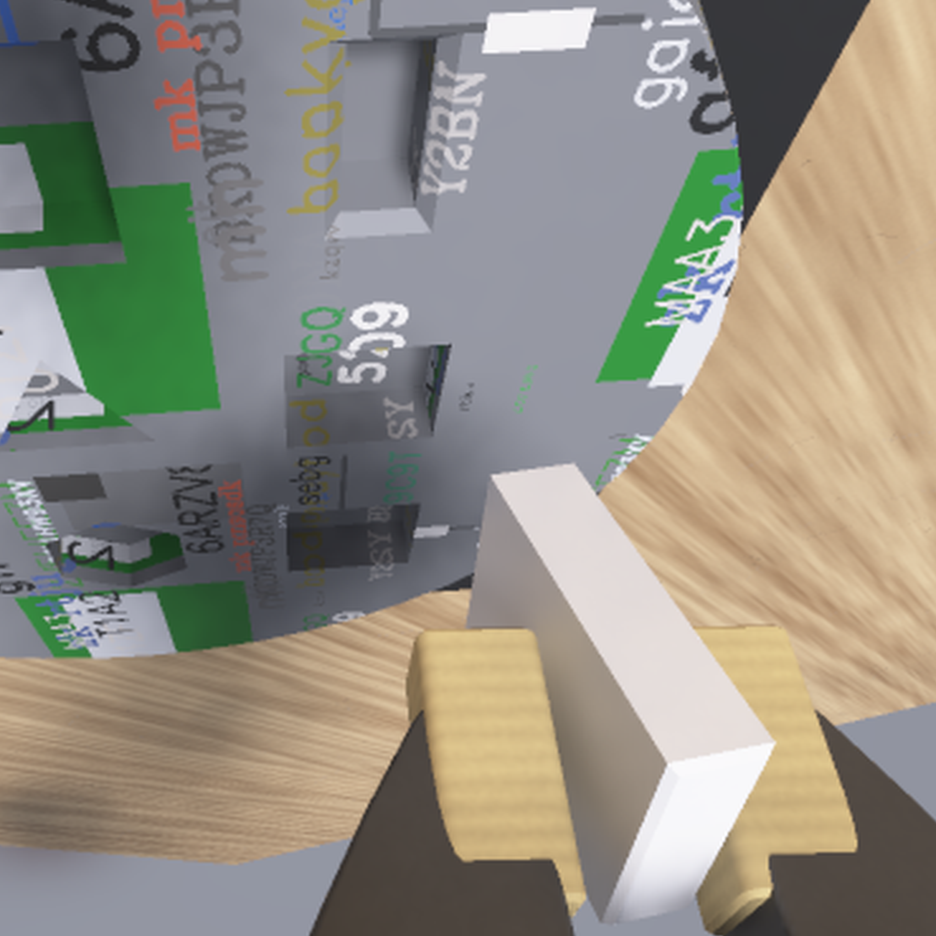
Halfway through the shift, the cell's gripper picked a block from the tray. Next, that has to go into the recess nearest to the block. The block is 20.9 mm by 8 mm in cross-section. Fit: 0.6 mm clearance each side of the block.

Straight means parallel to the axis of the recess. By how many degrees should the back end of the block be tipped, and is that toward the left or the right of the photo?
14°, toward the left.
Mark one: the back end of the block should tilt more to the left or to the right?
left
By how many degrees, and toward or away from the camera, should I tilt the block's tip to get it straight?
21 degrees, toward the camera.
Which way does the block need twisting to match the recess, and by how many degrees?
Counterclockwise, 4°
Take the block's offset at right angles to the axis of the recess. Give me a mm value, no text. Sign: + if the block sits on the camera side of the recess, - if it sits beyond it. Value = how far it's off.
-5
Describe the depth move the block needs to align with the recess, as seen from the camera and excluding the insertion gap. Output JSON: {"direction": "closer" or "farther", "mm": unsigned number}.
{"direction": "closer", "mm": 5}
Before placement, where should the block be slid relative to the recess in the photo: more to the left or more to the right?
It should be slid more to the left.
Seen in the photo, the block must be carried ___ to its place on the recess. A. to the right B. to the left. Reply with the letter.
B
